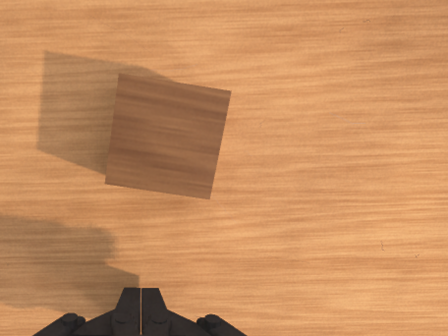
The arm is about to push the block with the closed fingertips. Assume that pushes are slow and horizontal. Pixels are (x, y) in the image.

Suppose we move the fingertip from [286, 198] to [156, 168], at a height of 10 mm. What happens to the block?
It slides, and turns clockwise by about 30° (seen from above).
